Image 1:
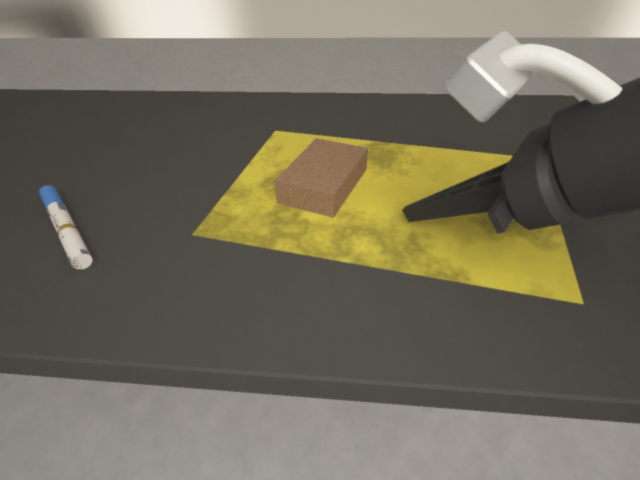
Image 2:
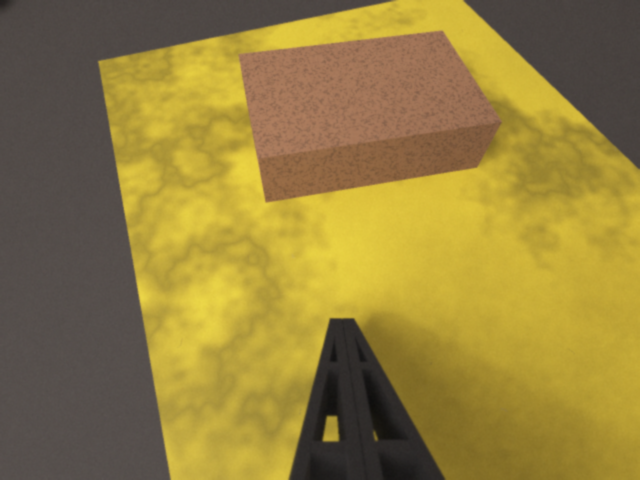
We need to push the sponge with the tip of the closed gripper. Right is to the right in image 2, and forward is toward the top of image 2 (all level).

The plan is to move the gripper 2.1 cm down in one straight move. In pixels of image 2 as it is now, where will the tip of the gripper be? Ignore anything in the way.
(337, 353)

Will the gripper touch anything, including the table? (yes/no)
yes
